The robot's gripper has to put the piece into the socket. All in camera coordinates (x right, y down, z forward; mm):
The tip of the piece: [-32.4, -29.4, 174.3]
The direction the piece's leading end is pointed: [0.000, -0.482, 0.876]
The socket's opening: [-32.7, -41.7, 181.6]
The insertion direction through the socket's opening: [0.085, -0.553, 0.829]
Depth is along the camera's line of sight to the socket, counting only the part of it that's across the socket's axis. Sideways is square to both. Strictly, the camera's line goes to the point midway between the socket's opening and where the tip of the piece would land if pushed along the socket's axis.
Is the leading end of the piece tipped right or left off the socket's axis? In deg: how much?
Left, 1.3°
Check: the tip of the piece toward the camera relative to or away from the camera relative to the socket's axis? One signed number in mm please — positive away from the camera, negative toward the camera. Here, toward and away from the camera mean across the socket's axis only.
+4.3
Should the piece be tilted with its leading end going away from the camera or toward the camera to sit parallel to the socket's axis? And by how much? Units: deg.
Toward, 6.8°
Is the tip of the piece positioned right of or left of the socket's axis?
Right
